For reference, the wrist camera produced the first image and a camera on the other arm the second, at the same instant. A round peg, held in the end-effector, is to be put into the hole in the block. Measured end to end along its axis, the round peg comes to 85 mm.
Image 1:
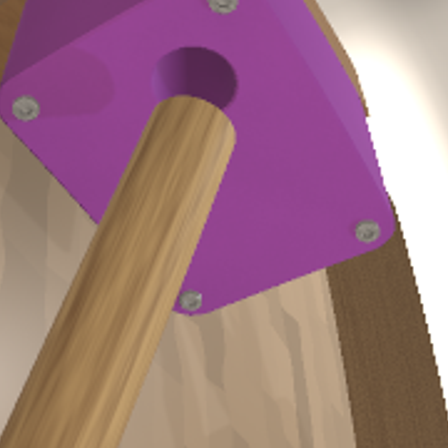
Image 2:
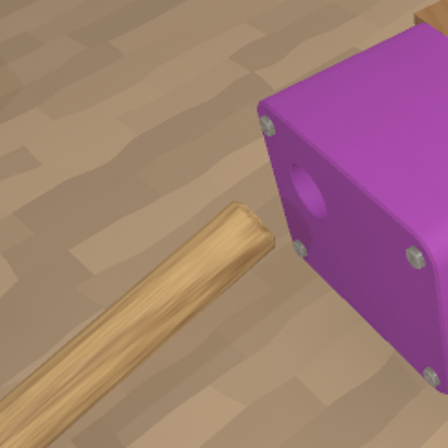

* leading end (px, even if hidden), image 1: x=195, y=123
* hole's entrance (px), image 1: x=194, y=84
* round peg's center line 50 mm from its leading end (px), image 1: x=82, y=390
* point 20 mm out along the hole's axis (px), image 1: x=196, y=151
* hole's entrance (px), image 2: x=308, y=192
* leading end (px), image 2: x=259, y=219
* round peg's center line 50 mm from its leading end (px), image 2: x=71, y=382
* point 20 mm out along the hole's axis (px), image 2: x=227, y=237
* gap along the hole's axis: 12.3 mm
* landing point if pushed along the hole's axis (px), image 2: x=308, y=192
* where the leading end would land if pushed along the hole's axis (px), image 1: x=194, y=84
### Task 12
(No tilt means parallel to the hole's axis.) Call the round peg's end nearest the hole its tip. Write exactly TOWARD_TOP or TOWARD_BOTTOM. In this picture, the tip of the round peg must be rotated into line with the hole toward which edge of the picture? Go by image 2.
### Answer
TOWARD_BOTTOM
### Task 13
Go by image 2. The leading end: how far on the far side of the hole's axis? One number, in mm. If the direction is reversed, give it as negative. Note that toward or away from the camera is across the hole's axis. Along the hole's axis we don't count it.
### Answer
0.0
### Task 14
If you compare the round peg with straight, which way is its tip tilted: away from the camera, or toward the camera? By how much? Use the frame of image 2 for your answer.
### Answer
Toward the camera, 13 degrees
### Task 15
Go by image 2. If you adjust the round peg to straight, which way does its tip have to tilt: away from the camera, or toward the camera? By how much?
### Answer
Away from the camera, 13 degrees
